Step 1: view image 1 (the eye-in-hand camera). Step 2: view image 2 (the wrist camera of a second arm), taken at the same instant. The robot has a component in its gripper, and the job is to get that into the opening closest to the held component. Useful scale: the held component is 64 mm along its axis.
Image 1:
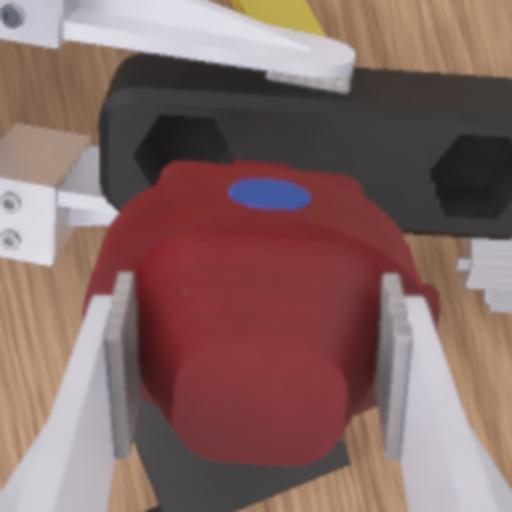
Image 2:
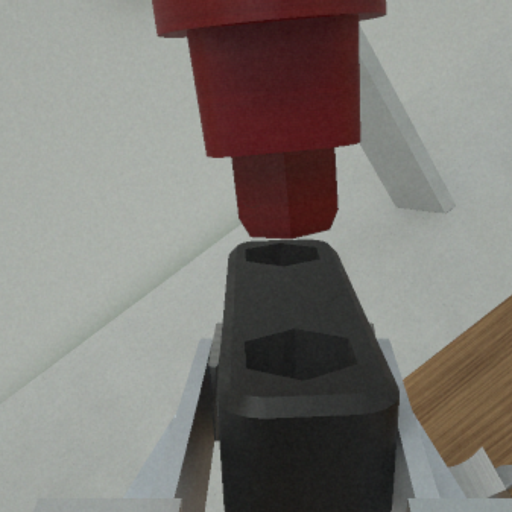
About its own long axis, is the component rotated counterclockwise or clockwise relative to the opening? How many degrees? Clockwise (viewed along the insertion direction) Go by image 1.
2° clockwise

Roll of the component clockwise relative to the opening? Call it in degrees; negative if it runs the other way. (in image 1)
2

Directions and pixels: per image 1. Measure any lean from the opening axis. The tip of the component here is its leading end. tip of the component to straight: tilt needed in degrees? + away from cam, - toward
-4°

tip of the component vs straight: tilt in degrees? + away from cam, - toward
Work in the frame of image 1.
+4°
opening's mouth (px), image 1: (185, 159)
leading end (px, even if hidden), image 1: (256, 198)
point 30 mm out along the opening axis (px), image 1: (172, 237)
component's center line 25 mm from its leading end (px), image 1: (257, 261)
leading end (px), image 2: (289, 227)
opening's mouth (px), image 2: (299, 352)
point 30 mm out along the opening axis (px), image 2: (297, 137)
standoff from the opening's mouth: 15 mm
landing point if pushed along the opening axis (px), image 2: (290, 320)
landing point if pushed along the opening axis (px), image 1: (257, 161)
